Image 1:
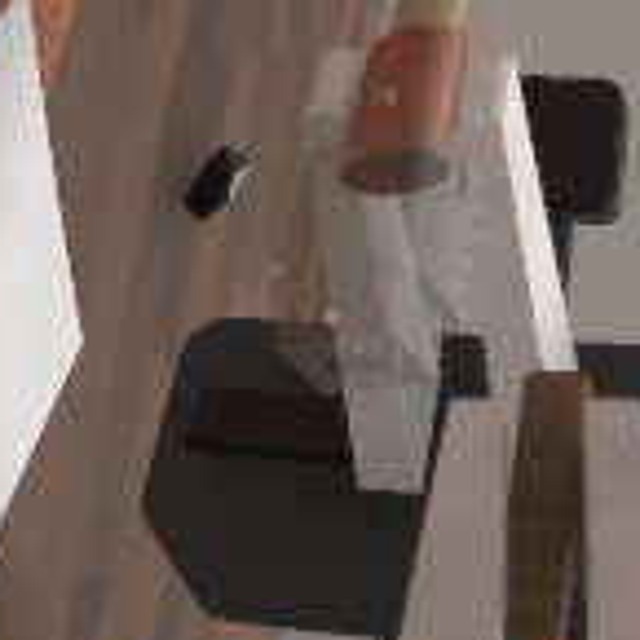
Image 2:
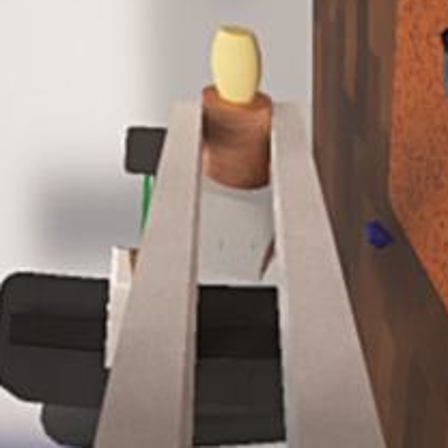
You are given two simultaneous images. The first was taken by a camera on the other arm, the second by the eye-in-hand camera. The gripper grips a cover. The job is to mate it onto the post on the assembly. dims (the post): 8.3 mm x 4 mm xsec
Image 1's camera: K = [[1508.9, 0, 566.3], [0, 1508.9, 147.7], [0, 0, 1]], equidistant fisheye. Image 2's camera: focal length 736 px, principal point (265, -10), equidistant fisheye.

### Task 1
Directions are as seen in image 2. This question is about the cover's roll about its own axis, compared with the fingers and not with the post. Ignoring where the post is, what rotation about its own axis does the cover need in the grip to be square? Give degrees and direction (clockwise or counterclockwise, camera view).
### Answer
20° counterclockwise
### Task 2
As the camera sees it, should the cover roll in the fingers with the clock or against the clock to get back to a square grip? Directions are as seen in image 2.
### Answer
against the clock
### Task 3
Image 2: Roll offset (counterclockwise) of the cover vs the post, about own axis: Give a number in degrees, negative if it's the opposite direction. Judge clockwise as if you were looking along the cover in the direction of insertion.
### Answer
-20
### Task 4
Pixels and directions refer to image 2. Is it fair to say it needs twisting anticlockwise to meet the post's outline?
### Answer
Yes
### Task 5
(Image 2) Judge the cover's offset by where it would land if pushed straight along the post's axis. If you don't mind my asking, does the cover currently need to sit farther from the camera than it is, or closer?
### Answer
farther
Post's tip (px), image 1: (558, 374)
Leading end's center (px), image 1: (353, 364)
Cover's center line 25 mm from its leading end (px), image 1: (385, 209)
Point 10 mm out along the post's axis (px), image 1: (566, 307)
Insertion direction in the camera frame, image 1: [-0.10, 0.76, -0.65]
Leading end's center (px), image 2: (237, 259)
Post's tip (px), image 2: (142, 251)
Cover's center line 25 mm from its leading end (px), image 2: (237, 194)
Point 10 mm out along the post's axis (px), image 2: (139, 227)
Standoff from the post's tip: 2 mm
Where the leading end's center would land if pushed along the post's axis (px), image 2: (237, 263)
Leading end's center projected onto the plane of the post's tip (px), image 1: (350, 376)
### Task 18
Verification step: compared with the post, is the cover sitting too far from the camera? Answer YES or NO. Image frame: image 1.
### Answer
YES
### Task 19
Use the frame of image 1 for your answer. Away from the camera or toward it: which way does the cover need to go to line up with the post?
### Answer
toward
